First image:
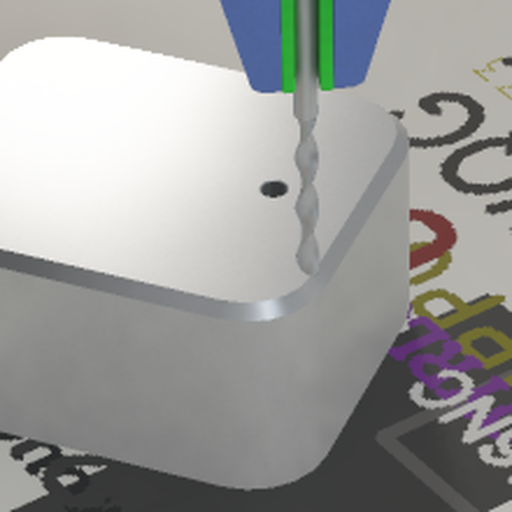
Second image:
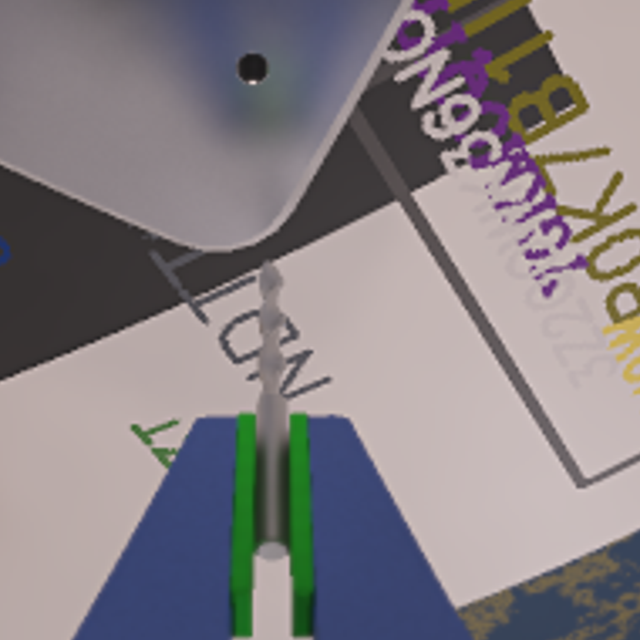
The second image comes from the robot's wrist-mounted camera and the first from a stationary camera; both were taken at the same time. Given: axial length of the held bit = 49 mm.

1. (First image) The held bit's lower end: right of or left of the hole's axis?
right
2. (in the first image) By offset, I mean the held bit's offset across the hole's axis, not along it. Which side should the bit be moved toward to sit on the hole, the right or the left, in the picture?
left
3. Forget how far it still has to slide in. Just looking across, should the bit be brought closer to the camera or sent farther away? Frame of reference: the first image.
farther away
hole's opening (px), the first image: (274, 188)
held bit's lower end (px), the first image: (307, 270)
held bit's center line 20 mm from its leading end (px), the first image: (306, 156)
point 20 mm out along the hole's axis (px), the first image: (272, 78)
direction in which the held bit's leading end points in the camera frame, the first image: [0.03, 0.83, 0.56]
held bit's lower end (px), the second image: (272, 270)
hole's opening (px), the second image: (252, 68)
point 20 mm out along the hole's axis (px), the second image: (250, 139)
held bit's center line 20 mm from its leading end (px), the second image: (272, 363)
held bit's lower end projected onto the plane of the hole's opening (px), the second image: (272, 248)
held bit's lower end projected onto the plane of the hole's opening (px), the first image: (308, 299)
